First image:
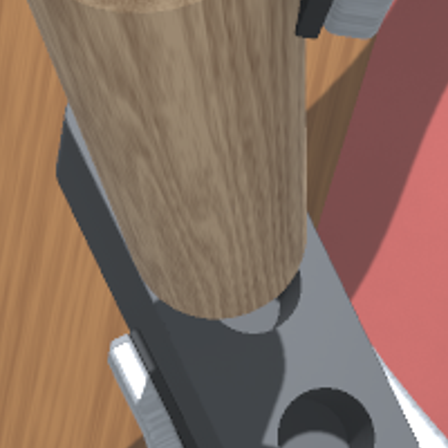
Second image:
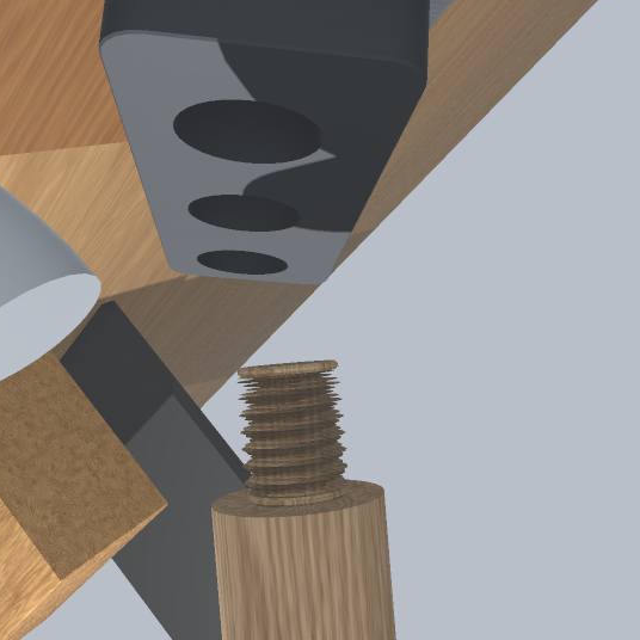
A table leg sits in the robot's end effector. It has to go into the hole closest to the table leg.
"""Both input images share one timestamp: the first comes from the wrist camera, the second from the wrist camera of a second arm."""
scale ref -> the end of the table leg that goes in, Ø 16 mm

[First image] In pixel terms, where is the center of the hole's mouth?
(252, 284)
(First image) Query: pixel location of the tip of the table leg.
(224, 266)
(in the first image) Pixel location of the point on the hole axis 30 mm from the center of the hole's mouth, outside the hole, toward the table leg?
(286, 249)
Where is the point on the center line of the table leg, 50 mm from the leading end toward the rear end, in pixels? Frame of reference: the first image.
(204, 165)
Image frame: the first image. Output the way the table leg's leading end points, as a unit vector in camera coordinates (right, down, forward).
[0.06, 0.13, 0.99]
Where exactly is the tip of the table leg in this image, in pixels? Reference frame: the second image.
(287, 364)
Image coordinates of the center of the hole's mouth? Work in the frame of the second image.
(244, 214)
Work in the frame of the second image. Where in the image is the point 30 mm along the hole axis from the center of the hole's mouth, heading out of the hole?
(228, 409)
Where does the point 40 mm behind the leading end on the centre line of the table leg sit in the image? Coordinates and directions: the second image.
(309, 632)
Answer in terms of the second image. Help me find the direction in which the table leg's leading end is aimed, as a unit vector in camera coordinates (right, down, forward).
[-0.08, -0.99, 0.06]
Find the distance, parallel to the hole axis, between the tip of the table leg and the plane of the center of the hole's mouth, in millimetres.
22 mm
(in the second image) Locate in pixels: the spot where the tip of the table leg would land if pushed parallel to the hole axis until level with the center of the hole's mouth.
(297, 223)
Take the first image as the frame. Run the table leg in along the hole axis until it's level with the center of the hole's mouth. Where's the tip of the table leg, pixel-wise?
(204, 291)
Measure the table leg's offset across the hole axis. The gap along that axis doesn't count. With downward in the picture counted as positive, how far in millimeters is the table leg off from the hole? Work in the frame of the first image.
+2 mm
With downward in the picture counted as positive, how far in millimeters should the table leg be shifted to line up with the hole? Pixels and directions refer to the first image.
-2 mm
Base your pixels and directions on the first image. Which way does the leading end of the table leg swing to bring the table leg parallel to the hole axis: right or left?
left
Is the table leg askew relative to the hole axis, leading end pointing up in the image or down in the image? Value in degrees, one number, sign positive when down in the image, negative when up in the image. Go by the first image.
4
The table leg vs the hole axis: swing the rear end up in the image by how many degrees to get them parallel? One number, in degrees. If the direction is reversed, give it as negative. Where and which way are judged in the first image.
-4
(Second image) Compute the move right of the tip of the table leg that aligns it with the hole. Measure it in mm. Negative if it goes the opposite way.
-8
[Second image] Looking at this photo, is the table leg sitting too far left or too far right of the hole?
It's sitting too far right.
